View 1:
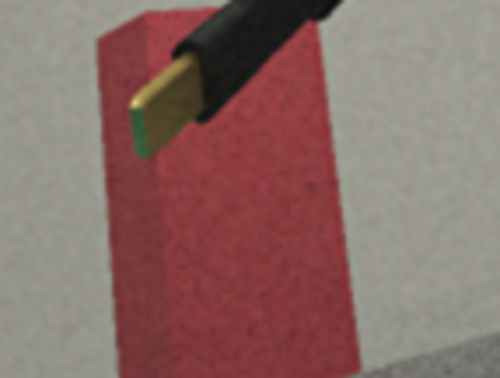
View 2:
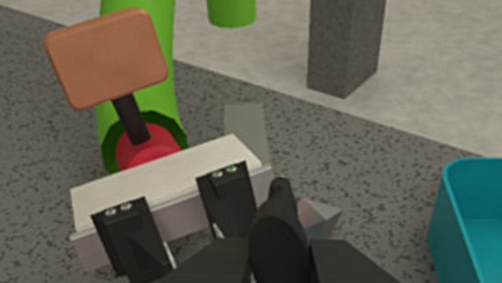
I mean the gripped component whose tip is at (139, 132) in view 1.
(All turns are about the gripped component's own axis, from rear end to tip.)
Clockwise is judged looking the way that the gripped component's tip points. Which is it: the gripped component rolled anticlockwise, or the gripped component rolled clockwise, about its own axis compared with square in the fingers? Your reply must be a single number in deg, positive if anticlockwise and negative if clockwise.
17

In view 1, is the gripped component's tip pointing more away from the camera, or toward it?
Toward

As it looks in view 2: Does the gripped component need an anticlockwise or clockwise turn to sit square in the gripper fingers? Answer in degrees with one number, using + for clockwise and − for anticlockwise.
17

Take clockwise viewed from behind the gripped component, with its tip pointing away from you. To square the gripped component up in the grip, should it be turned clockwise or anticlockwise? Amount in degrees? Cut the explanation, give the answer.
17° clockwise

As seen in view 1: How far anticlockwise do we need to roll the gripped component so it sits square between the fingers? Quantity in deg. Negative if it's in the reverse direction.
17
